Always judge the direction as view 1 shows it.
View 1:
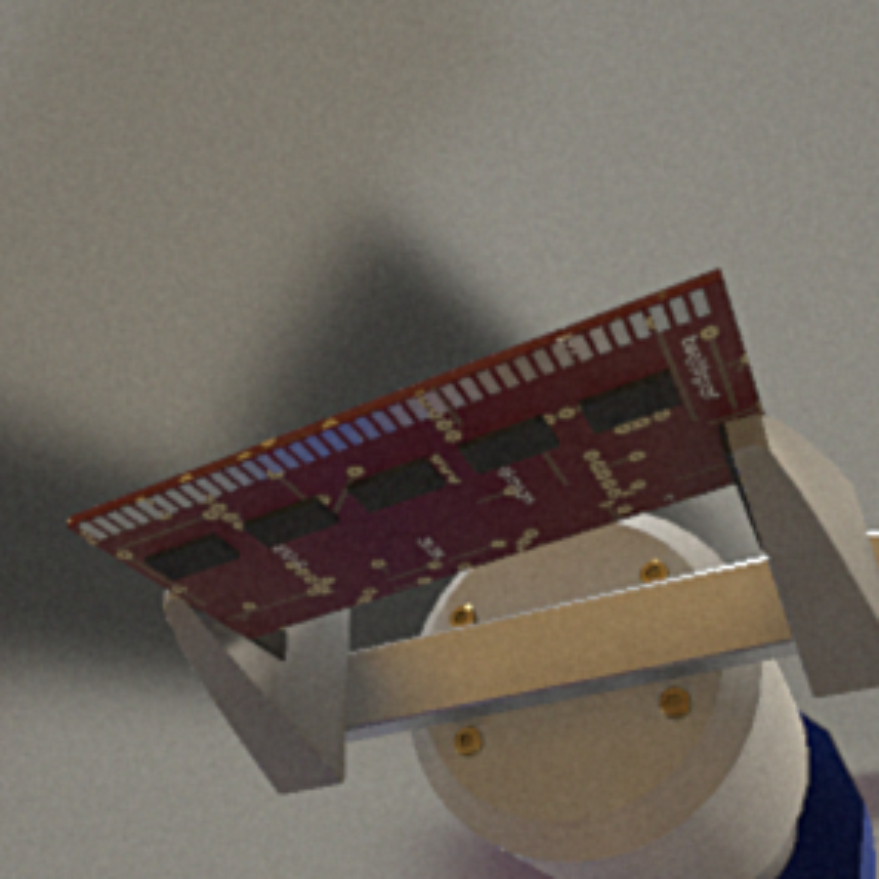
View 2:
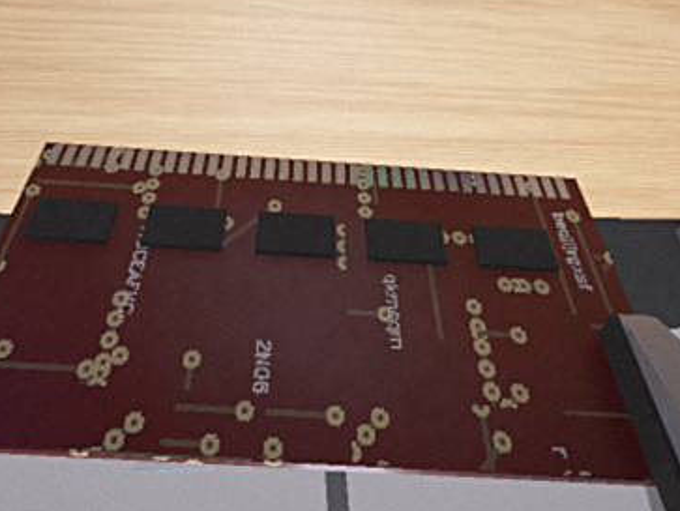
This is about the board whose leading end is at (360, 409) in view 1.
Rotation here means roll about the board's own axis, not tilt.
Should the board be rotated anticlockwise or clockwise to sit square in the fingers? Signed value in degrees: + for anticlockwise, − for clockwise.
-4.2
